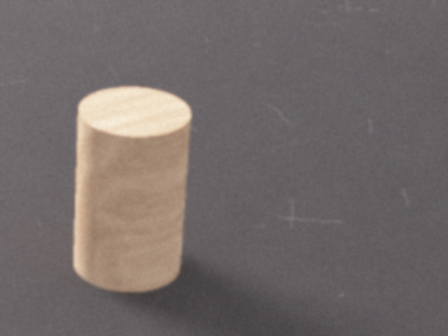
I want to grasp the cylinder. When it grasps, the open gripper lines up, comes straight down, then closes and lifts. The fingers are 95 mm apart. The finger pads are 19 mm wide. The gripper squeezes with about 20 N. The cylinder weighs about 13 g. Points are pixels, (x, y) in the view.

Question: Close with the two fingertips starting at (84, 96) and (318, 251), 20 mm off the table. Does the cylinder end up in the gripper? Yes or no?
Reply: No
